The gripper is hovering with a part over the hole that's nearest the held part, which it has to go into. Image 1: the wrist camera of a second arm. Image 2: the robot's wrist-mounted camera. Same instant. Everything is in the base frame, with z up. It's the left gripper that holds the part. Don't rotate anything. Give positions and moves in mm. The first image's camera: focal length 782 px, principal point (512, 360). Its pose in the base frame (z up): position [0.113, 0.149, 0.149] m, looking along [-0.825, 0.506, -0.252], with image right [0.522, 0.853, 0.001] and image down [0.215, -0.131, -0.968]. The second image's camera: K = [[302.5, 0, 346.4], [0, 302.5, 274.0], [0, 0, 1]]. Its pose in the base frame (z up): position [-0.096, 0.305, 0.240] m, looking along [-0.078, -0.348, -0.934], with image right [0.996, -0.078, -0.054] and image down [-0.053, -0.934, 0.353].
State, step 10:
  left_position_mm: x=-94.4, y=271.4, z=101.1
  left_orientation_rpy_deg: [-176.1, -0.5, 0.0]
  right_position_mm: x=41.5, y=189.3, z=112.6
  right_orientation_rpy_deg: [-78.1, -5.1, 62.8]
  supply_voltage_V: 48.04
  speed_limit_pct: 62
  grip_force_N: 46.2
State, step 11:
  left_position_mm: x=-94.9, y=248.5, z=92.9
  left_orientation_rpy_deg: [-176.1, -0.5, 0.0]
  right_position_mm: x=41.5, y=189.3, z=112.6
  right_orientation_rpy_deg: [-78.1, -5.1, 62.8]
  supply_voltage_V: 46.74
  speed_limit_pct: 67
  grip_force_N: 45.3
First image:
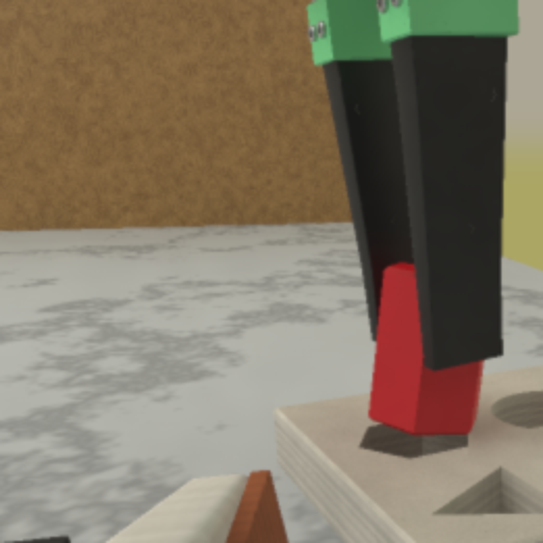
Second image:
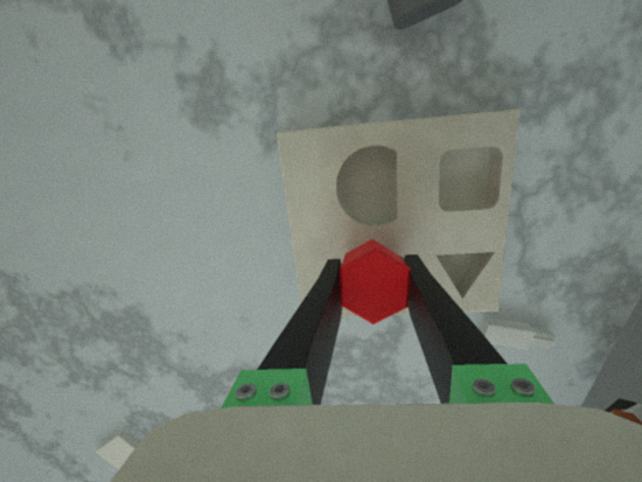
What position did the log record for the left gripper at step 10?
x=-94.4, y=271.4, z=101.1
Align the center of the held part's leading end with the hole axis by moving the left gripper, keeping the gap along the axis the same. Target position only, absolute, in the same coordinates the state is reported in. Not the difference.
x=-90.6, y=243.8, z=92.9
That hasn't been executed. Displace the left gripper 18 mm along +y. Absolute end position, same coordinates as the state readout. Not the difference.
x=-94.9, y=266.5, z=92.9
